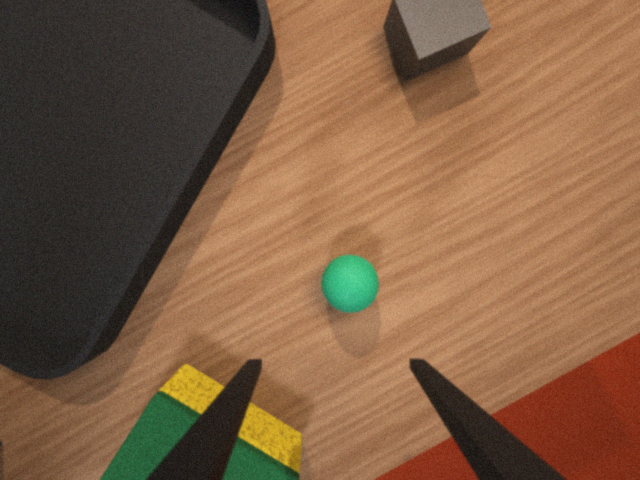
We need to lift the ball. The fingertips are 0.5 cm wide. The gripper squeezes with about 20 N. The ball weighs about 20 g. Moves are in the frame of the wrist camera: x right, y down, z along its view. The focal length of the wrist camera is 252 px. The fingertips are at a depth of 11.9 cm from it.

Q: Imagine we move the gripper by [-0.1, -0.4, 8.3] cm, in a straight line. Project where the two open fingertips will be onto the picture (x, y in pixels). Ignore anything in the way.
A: [284, 307] and [371, 307]

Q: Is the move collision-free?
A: No.

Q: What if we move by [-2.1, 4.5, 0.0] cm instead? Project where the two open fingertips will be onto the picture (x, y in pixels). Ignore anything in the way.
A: [218, 457] and [366, 456]

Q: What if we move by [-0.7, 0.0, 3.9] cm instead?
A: [265, 332] and [376, 332]

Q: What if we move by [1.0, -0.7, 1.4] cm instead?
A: [287, 336] and [418, 336]

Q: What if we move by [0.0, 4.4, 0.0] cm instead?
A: [262, 457] and [409, 455]
